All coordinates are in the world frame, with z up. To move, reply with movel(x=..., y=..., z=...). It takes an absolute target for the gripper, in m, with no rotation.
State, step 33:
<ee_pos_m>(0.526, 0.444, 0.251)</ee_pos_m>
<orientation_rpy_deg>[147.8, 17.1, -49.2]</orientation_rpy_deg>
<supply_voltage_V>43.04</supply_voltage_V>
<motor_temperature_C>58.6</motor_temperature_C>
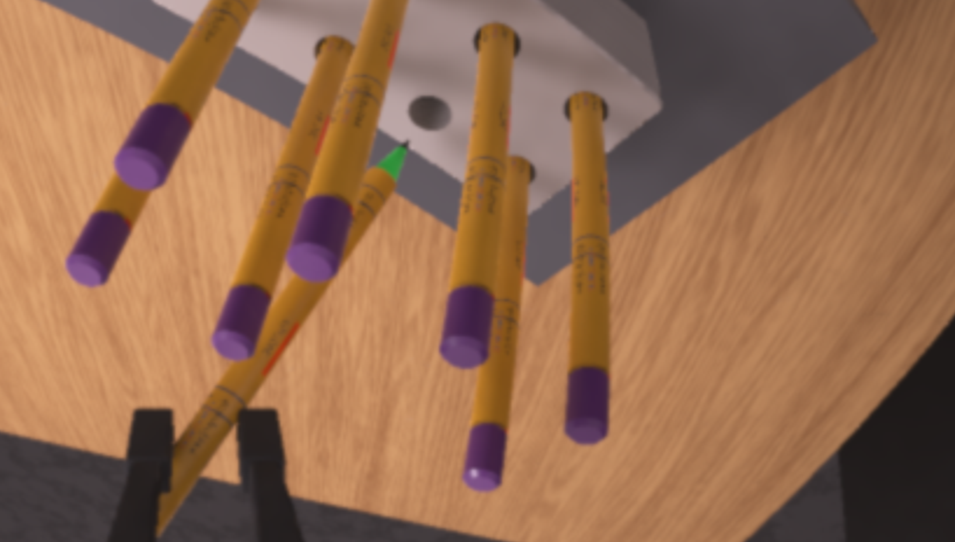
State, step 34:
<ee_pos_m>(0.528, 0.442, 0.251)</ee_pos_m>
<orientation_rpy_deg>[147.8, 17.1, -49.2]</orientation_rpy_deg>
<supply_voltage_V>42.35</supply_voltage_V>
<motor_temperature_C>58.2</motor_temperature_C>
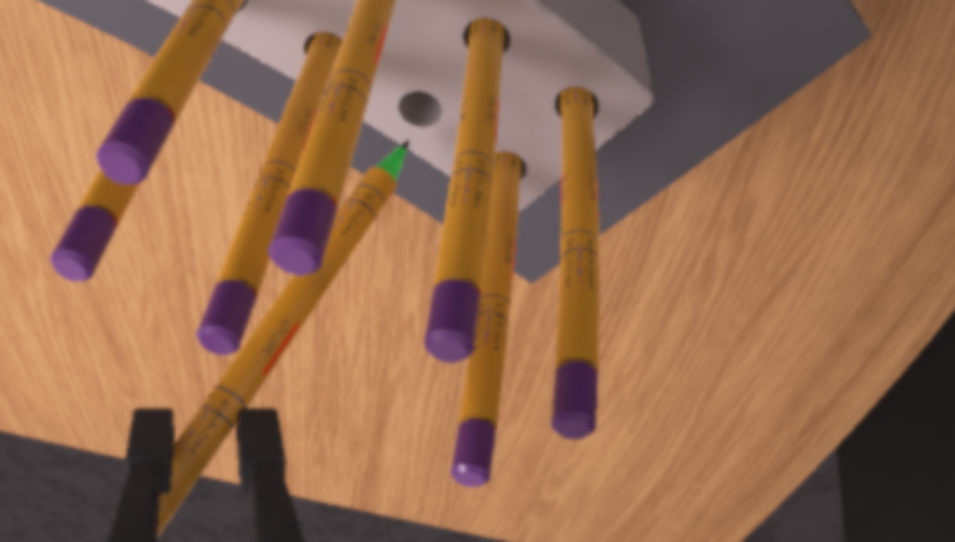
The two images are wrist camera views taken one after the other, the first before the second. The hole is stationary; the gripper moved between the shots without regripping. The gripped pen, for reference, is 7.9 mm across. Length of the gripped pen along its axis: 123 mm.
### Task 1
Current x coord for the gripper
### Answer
0.528

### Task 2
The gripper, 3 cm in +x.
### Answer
movel(x=0.558, y=0.442, z=0.251)
